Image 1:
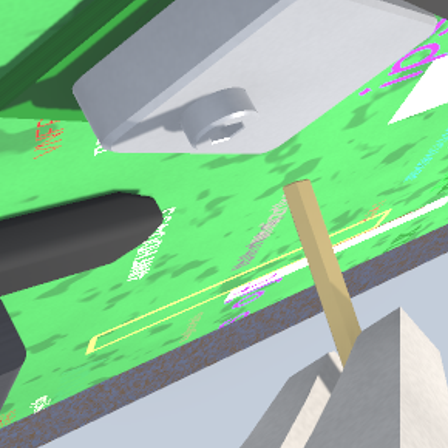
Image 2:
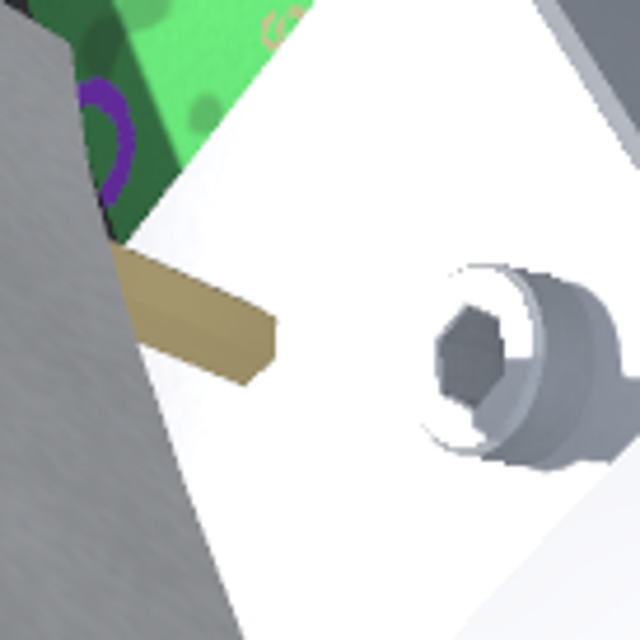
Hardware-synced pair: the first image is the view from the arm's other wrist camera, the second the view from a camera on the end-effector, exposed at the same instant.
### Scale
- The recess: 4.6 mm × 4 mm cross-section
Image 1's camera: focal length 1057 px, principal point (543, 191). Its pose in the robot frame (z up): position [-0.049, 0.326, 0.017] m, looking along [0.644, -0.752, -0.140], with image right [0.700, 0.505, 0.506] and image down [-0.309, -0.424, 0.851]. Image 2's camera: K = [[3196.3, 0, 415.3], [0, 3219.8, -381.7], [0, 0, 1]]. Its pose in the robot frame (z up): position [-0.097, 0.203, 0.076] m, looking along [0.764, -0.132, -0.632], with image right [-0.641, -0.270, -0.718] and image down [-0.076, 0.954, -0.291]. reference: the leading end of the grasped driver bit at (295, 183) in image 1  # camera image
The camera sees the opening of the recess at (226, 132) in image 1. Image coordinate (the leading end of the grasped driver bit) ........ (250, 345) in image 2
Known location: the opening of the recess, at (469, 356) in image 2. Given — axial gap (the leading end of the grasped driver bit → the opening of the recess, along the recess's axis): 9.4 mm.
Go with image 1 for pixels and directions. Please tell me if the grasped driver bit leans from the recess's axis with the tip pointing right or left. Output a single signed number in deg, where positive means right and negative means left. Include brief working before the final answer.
Tip at (295, 183)
20 mm back along its center line: (350, 343)
If it were straight, that would be at (377, 329)
The difference has a component of 30.2 px left
At about 8.76 px/mm, that's 30.2 / 8.76 = 3.4 mm
Its back end leans asin(3.4 / 20) = 10° that way, so its tip points right
Answer: +10
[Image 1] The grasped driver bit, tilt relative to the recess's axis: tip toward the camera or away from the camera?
toward
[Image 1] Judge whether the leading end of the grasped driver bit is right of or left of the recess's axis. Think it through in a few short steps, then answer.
Tip at (295, 183), recess at (226, 132)
Gap along the axis ≈ 9.4 mm
Pushed straight in, it lands at (258, 117)
Its miss has a component of 35.6 px right
Scale that way ≈ 8.55 px/mm
Offset = 35.6 / 8.55 = 4.2 mm
Answer: right
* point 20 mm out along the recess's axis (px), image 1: (306, 277)
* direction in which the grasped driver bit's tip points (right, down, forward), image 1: [-0.34, -0.94, 0.09]
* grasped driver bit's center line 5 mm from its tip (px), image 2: (176, 313)
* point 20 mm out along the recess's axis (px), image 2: (122, 284)
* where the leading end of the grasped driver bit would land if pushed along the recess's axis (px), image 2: (404, 376)
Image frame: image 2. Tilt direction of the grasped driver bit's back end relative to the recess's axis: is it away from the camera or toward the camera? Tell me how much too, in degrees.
toward, 8°
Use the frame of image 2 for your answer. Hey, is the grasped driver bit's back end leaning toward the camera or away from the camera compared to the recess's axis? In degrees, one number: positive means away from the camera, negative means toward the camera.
-8
